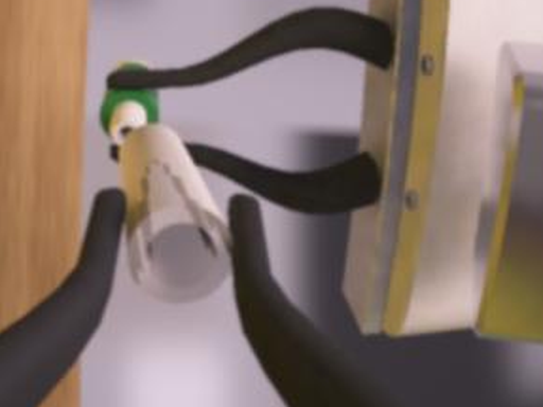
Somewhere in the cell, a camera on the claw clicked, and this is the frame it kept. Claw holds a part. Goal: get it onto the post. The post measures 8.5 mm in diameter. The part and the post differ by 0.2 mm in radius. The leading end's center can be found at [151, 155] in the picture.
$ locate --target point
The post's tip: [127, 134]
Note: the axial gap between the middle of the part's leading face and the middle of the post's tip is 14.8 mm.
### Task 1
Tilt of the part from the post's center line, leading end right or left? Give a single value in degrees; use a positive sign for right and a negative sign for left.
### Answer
-4
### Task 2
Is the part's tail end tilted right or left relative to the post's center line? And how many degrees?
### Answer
4° right
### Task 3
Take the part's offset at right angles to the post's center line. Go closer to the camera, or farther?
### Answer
Farther.
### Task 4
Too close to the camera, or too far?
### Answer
Too close.
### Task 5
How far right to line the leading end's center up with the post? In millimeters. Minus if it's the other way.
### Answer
-5.6
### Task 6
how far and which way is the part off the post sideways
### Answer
5.6 mm right
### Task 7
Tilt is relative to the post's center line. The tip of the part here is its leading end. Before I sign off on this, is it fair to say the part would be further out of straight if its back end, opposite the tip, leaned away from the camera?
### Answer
No
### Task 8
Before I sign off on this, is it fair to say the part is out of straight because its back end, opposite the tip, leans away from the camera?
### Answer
No
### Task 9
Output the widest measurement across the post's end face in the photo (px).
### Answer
28
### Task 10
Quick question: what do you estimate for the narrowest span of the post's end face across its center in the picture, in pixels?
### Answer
27
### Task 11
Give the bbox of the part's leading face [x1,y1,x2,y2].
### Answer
[119, 123, 183, 186]
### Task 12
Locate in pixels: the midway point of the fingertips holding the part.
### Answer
[177, 203]
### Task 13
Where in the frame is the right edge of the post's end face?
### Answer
[141, 135]
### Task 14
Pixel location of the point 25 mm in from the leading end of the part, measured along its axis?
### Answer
[161, 189]
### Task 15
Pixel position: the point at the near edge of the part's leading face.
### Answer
[153, 123]
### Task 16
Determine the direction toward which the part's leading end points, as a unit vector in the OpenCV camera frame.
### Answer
[-0.09, -0.21, 0.97]
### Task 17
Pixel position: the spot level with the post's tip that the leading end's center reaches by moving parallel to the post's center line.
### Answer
[151, 132]
